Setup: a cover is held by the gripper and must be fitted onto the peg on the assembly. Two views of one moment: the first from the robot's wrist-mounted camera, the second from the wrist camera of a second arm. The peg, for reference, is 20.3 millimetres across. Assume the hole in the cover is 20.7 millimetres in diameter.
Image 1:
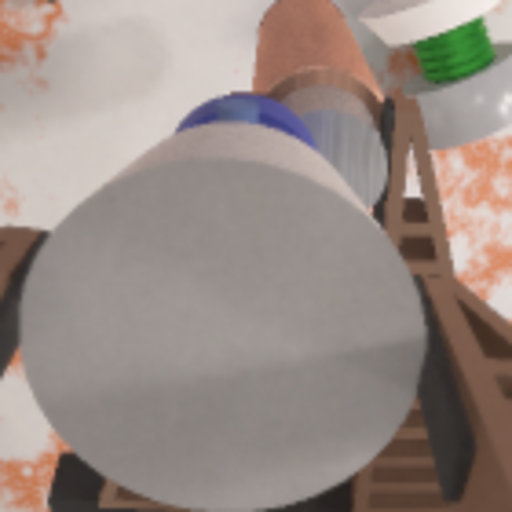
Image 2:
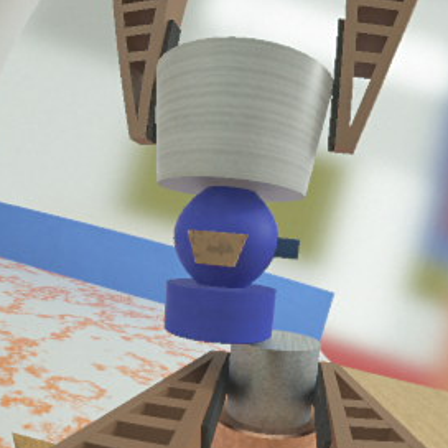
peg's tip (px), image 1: [325, 170]
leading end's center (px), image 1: [242, 167]
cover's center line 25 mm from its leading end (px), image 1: [235, 226]
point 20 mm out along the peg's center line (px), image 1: [332, 215]
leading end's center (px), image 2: [217, 330]
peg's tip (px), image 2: [276, 339]
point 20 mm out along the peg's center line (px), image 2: [285, 250]
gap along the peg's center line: 0 mm
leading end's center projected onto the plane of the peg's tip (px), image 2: [217, 332]
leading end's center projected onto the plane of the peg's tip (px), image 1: [242, 167]

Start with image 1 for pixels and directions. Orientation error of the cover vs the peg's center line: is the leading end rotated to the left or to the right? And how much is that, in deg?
0 degrees

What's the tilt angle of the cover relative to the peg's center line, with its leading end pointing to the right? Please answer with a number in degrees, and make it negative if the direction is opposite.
0
